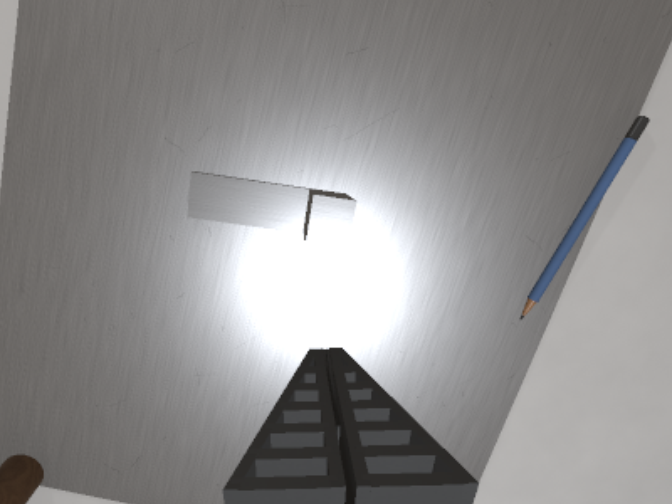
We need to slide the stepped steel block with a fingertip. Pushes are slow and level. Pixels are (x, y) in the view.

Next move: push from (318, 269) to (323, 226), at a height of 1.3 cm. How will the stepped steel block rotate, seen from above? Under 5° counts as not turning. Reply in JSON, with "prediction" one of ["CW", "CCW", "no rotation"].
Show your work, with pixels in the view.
In the view, it goes mostly up.
The center of mass is at (296, 211).
The push's line passes right of the center of mass.
Pushing up, right of the center of mass, turns it counterclockwise.
Answer: {"prediction": "CCW"}
